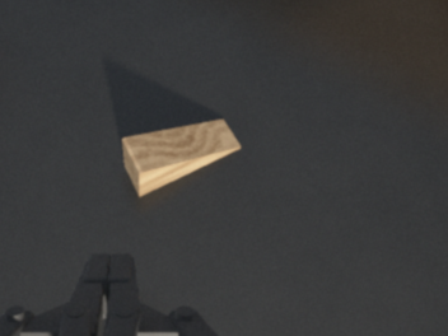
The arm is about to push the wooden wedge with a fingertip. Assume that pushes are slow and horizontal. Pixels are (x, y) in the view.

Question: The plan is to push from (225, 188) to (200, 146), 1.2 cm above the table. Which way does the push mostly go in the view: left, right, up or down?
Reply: up

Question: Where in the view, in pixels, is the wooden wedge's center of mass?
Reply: (169, 155)

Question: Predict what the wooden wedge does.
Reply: It slides, and turns counterclockwise by about 25° (seen from above).
